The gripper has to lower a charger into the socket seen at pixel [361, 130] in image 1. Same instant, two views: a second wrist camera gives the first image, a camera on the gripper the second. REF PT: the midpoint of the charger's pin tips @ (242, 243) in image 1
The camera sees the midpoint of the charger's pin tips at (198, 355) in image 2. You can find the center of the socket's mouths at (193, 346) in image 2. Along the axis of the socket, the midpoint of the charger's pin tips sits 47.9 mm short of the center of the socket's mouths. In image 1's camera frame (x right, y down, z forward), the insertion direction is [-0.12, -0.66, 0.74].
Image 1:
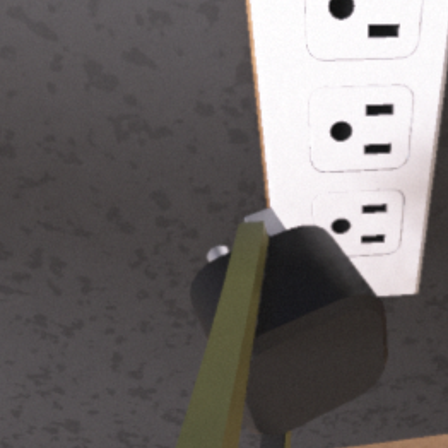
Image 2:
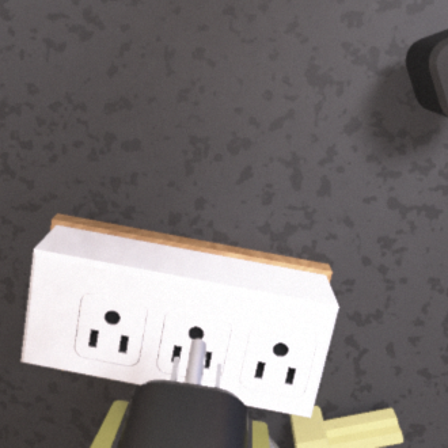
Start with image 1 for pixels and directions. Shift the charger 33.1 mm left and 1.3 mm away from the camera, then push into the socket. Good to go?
Not yet. That move goes the wrong way. Tilt the charger's back end 21° left and 2° toward the camera, pivoting on its tip. Roll it 6° clockwise, as seen from its back end. Move the charger 33.1 mm right and 1.3 mm away from the camera. Then slide it straight in.
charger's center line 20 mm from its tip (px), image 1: (275, 301)
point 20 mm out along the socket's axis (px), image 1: (370, 167)
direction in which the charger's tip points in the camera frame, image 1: [-0.46, -0.61, 0.65]
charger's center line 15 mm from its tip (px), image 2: (190, 408)
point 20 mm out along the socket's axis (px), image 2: (189, 382)
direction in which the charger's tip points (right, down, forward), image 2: [0.12, -0.50, 0.86]
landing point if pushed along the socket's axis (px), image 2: (206, 272)
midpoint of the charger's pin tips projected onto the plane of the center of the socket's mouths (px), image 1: (246, 137)
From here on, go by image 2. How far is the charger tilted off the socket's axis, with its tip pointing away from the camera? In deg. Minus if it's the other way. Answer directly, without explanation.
-21
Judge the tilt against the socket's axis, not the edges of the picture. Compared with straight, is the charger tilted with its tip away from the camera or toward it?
It's tilted with its tip toward the camera.
